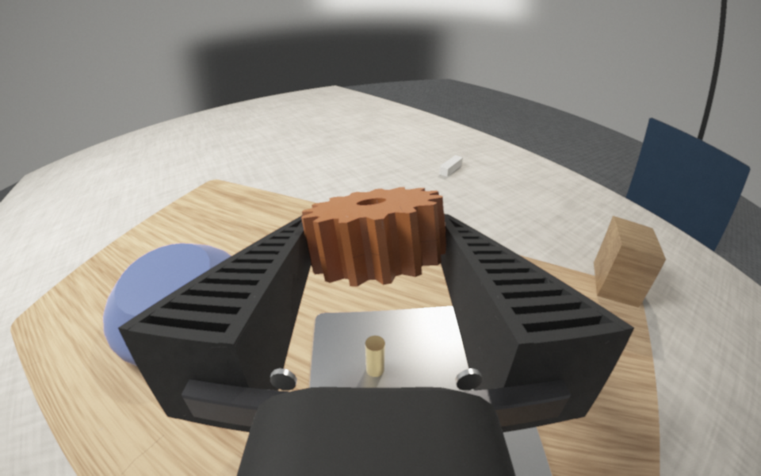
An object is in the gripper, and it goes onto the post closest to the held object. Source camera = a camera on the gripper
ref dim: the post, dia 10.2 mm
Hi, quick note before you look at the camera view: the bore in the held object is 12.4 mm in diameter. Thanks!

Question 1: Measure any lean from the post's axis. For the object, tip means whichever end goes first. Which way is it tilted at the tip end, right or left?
right
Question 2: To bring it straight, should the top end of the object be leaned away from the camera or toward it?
Lean it 17 degrees toward the camera.
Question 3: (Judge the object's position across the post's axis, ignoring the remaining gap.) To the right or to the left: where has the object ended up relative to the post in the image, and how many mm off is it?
To the right, 1.6 mm
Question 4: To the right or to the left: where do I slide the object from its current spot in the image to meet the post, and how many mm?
To the left, 1.6 mm
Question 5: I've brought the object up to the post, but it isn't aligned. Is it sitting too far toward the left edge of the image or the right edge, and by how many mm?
The right edge, 1.6 mm
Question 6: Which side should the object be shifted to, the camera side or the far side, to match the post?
The camera side, 9.1 mm.
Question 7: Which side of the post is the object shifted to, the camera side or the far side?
The far side, 9.1 mm.
